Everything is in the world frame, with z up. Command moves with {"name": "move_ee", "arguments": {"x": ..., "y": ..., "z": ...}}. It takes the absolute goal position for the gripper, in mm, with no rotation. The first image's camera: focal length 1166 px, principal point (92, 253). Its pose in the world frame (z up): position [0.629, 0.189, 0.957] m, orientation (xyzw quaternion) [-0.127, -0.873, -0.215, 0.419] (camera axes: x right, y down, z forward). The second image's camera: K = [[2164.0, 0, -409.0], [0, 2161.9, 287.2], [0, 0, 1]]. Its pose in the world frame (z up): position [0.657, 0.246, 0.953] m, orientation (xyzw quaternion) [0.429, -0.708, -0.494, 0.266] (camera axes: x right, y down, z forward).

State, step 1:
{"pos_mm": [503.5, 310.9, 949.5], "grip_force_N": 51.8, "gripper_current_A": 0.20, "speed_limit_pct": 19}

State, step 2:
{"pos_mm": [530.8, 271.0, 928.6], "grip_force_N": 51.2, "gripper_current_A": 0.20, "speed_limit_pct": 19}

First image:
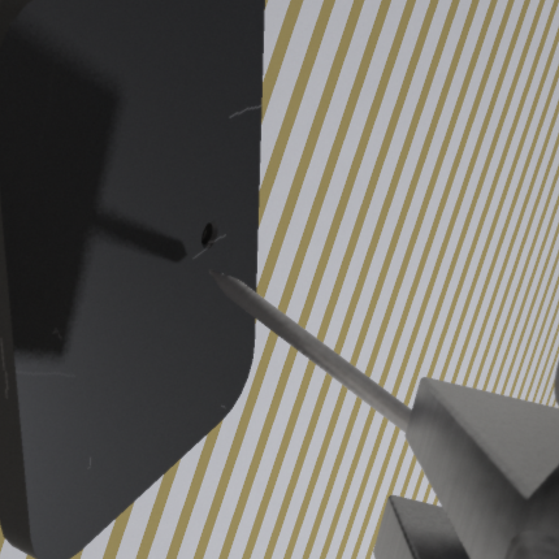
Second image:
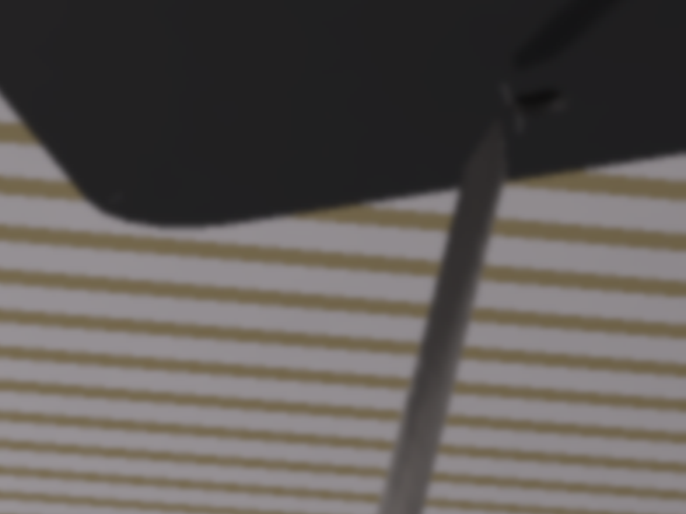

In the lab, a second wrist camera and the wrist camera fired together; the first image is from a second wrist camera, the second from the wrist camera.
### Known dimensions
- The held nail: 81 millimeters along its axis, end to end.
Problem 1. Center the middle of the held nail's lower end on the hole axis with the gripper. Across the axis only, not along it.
{"name": "move_ee", "arguments": {"x": 526.5, "y": 268.9, "z": 928.6}}

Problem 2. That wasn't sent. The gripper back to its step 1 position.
{"name": "move_ee", "arguments": {"x": 503.5, "y": 310.9, "z": 949.5}}
